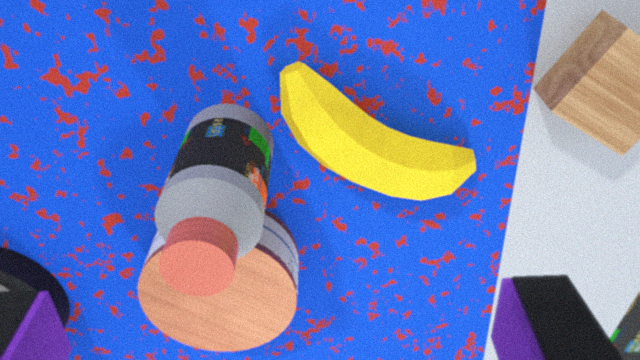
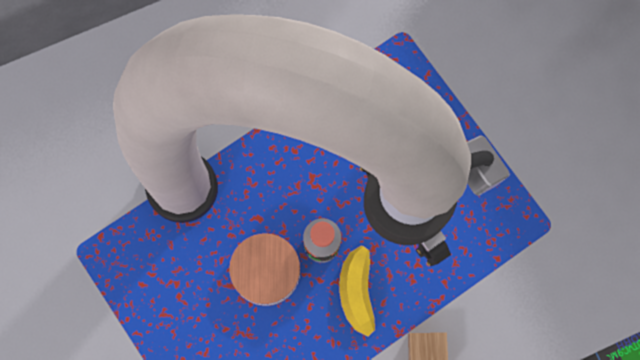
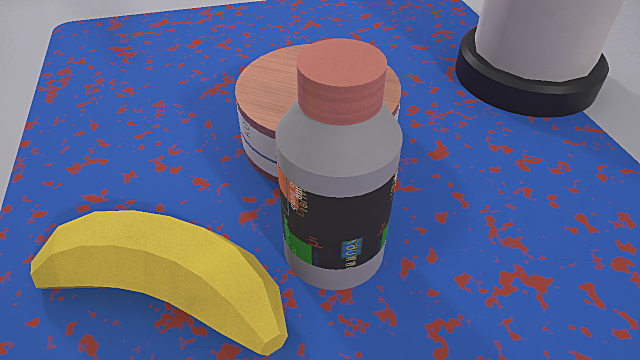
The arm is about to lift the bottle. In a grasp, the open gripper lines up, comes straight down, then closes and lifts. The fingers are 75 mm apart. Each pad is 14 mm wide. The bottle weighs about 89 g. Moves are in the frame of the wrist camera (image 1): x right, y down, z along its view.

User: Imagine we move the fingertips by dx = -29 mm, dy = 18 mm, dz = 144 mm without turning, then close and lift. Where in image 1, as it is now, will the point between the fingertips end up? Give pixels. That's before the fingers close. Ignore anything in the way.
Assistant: [234, 275]

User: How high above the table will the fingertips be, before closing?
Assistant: 73 mm

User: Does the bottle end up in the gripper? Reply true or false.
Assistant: false
